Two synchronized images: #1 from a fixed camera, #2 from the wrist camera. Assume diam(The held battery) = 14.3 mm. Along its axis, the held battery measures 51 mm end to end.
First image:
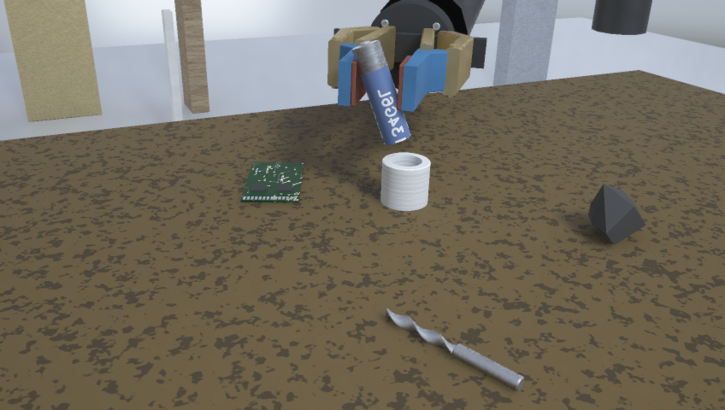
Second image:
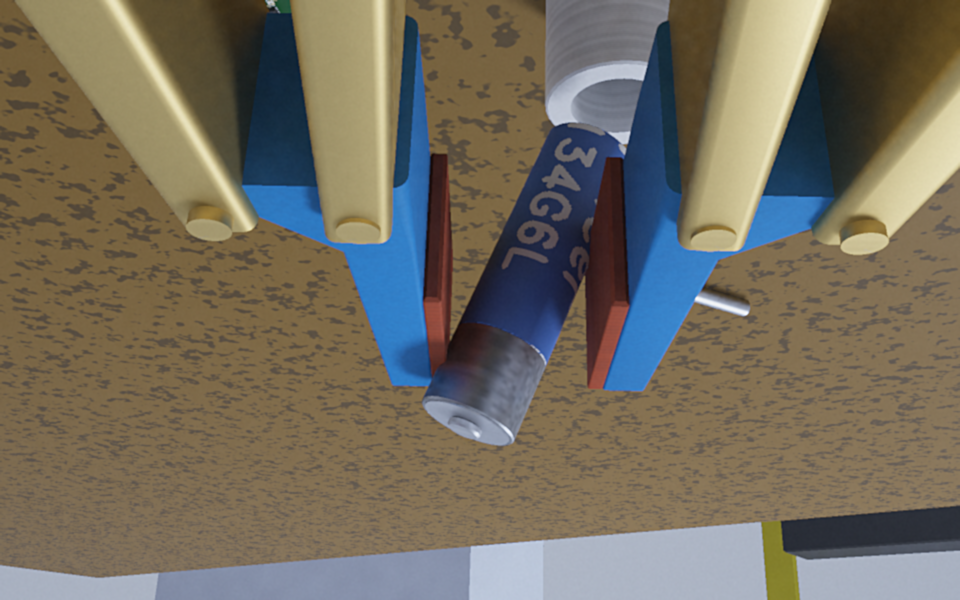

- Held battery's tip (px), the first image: (397, 139)
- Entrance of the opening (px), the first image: (406, 160)
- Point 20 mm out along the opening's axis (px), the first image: (408, 123)
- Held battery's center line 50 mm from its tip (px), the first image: (365, 44)
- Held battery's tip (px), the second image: (589, 149)
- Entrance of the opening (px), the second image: (619, 106)
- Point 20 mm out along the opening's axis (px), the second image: (622, 213)
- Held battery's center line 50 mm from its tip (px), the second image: (466, 423)
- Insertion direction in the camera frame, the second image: [0.03, -0.92, 0.38]
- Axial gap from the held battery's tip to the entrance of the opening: 10 mm
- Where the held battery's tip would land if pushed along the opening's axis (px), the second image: (588, 97)
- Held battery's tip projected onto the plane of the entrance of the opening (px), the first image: (396, 158)
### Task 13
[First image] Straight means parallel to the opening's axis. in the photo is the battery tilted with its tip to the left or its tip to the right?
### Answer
right
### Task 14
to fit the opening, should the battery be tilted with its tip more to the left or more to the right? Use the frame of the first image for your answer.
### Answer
left
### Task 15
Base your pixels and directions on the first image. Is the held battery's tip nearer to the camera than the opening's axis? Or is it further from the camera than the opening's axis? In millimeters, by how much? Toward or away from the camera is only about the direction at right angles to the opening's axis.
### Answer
Further, 3 mm
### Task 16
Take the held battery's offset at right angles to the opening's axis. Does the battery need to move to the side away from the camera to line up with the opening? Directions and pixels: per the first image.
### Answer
No
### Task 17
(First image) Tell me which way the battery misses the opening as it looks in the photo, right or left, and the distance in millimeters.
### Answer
Left, 5 millimeters
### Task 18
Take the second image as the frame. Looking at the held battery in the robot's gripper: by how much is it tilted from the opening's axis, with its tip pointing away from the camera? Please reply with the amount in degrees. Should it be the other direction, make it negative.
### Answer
5
